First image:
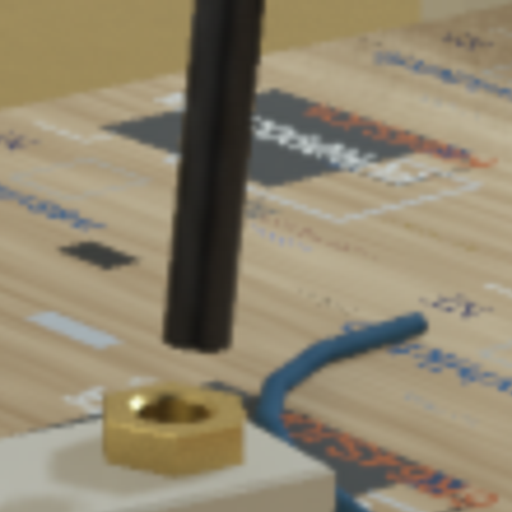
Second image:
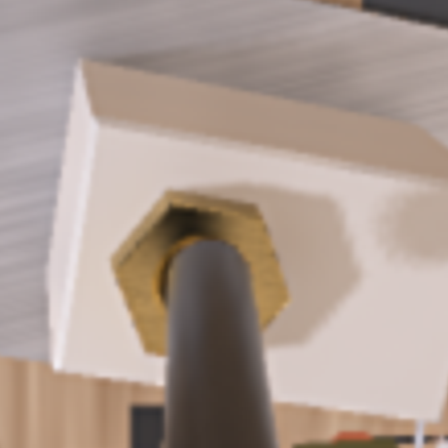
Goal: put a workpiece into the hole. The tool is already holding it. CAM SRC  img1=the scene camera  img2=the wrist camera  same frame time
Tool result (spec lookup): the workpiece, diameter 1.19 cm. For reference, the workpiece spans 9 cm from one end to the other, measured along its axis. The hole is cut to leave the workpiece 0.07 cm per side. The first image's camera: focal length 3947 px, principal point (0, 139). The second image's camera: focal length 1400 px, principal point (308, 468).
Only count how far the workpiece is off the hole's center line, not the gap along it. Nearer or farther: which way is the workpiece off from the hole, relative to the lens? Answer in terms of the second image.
Nearer
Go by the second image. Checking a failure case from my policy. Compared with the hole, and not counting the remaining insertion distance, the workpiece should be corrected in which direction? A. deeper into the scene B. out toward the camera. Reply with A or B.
A
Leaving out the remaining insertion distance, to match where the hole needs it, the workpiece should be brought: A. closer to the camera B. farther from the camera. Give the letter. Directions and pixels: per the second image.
B
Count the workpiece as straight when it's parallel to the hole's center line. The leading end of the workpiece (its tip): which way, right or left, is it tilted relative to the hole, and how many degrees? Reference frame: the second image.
Right, 5.5°
